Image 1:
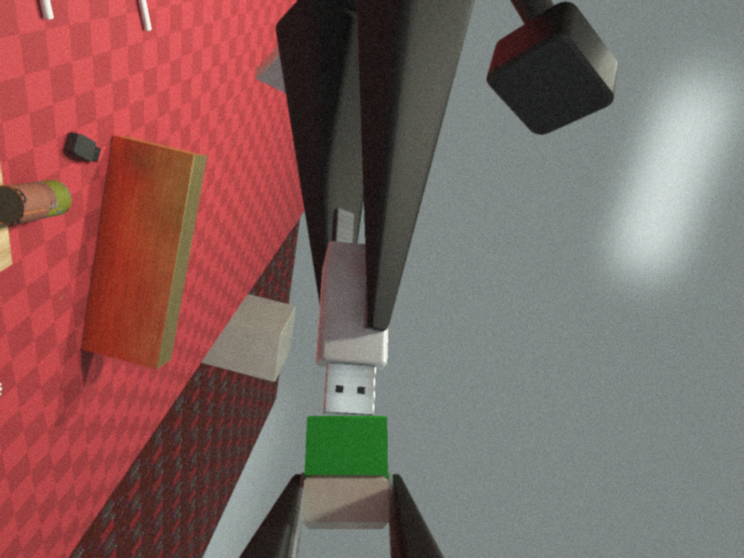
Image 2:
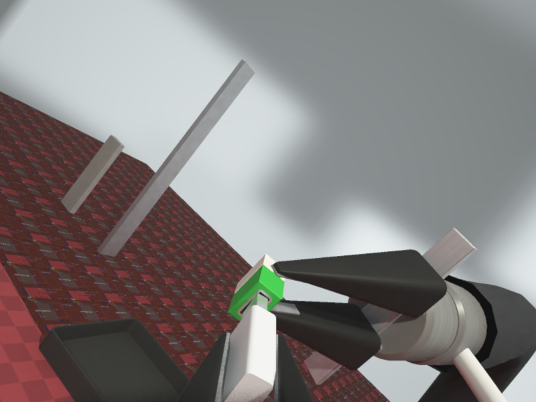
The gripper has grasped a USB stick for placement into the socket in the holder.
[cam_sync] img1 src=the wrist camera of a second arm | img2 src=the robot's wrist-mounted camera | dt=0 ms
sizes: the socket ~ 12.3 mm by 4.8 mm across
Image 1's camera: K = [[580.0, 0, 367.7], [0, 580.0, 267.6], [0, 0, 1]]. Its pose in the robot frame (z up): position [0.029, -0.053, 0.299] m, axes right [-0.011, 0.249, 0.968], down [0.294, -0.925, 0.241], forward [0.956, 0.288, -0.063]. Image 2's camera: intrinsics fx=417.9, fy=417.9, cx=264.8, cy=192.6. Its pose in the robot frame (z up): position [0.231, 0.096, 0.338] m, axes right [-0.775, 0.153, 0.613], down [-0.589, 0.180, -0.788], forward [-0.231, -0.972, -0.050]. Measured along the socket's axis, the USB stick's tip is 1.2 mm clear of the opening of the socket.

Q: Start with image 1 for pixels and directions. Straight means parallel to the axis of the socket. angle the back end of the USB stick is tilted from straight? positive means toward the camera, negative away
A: +4.3°
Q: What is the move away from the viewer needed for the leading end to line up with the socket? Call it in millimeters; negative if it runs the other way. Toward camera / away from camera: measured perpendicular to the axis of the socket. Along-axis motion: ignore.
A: -0.1
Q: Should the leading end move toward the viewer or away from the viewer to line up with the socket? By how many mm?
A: toward, 0.1 mm
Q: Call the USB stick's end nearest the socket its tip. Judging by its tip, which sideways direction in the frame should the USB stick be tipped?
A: Right
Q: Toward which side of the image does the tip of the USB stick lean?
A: Left
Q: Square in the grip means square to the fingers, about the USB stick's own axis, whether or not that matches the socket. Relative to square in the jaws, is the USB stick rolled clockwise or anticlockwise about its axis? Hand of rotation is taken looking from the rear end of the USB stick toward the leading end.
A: clockwise
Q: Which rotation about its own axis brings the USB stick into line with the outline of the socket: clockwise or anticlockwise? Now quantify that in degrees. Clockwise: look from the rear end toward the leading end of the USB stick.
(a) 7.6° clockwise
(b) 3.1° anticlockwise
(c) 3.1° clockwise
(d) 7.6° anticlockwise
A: a
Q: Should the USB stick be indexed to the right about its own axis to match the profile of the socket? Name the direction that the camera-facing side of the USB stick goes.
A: no
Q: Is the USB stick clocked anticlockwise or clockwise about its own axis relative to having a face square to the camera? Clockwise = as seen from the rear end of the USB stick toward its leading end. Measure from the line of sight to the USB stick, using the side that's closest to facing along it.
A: anticlockwise
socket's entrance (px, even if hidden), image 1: (347,419)
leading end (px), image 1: (348,414)
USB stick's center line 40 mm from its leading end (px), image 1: (356,260)
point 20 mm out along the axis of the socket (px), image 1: (349,340)
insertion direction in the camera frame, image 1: [0.00, 0.91, -0.42]
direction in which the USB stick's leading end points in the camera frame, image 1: [-0.04, 0.94, -0.35]
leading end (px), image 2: (254,307)
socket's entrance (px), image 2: (254,306)
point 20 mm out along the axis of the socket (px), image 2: (246,339)
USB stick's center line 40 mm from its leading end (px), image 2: (247,389)
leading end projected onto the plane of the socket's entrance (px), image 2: (254,305)
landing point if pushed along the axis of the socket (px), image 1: (348,420)
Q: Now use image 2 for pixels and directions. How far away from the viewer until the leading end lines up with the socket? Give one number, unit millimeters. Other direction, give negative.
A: 0.1
